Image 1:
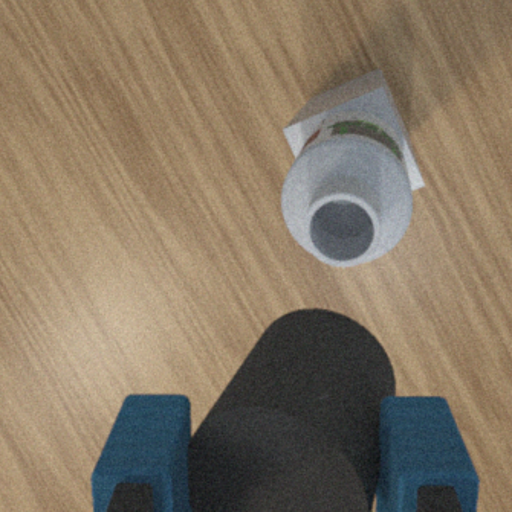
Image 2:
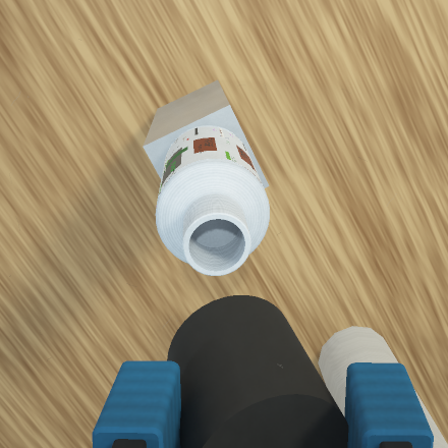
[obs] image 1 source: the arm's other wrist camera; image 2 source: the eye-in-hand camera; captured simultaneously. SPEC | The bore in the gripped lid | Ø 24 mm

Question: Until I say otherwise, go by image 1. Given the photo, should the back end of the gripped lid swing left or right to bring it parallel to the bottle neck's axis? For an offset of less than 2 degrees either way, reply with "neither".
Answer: Right
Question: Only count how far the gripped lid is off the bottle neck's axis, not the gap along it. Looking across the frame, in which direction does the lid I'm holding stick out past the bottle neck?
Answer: To the right.
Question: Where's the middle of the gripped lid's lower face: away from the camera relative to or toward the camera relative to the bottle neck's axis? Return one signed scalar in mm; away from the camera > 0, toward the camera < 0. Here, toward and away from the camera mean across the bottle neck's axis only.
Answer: 4.8
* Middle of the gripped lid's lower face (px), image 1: [322, 375]
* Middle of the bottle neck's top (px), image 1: [341, 230]
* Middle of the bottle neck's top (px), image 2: [217, 245]
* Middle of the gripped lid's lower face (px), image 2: [231, 351]
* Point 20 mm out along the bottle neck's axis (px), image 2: [220, 274]
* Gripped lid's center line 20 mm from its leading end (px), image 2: [257, 424]
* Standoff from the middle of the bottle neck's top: 62.7 mm
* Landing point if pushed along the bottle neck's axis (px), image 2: [216, 231]
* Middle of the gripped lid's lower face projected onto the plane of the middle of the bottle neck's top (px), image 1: [341, 246]
